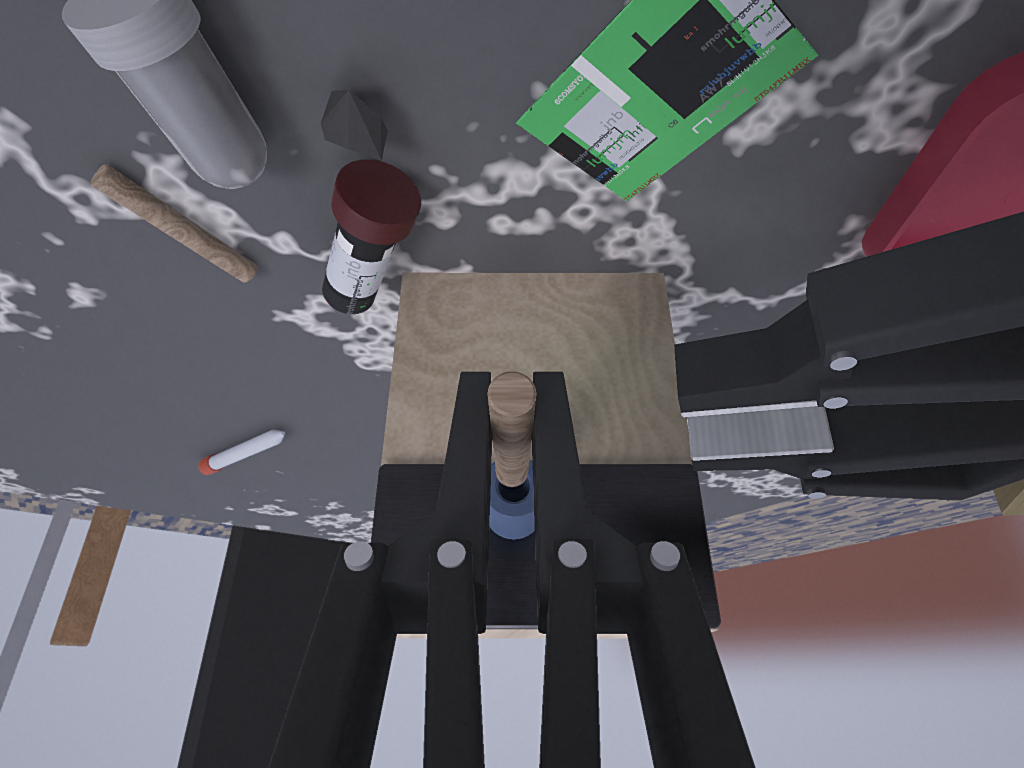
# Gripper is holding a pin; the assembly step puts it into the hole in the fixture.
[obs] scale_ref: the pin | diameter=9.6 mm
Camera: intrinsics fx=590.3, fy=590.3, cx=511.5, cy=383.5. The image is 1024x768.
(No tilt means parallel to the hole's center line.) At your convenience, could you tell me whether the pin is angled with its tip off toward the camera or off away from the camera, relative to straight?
Away
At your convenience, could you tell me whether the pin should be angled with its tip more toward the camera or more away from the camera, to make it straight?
Toward
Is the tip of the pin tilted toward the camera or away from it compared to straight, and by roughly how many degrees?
Away from the camera, 6°
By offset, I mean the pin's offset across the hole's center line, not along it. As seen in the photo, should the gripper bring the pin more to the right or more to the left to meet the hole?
It should bring it more to the right.
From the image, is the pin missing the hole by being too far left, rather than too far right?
Yes
